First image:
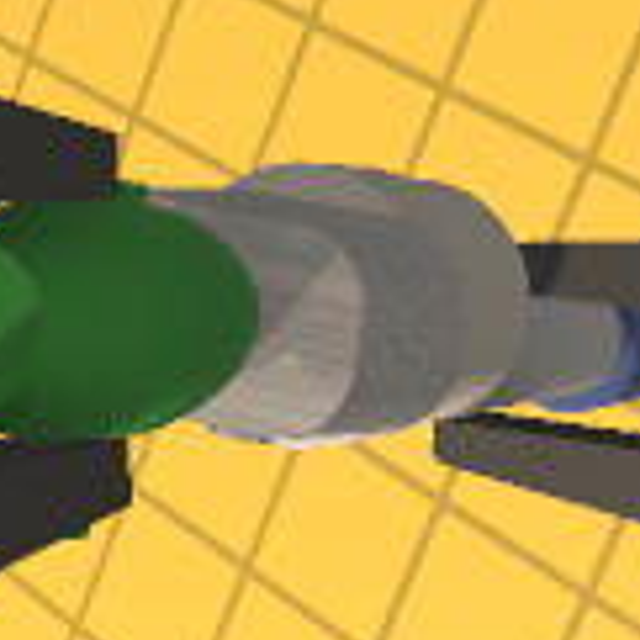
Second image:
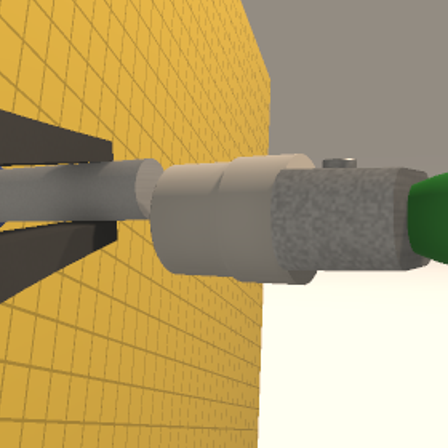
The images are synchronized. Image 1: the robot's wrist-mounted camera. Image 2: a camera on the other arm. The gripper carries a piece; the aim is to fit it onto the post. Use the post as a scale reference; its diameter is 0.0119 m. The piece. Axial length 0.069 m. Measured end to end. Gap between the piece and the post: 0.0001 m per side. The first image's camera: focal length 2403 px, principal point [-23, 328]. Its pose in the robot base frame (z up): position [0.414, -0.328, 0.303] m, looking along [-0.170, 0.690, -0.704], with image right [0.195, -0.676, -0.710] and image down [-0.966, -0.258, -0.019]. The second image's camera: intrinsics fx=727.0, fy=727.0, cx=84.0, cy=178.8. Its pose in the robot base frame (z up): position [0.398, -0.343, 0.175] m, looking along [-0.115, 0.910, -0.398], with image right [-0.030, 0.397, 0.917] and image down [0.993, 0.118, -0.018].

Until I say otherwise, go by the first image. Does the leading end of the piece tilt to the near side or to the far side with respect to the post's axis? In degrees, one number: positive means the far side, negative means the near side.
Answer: 0.2

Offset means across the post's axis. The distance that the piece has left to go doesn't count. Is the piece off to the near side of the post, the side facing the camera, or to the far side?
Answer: near

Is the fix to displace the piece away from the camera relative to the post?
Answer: Yes
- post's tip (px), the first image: [402, 357]
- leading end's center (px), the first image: [414, 299]
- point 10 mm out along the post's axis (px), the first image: [356, 363]
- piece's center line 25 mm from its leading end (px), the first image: [286, 306]
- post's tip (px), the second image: [152, 189]
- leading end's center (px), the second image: [177, 219]
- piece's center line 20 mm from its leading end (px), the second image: [283, 219]
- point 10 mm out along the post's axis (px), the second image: [198, 187]
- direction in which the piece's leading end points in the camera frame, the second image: [-0.80, 0.04, 0.60]
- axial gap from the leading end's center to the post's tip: 7 mm
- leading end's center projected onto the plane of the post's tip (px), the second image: [144, 219]
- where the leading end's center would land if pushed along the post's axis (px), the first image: [446, 296]
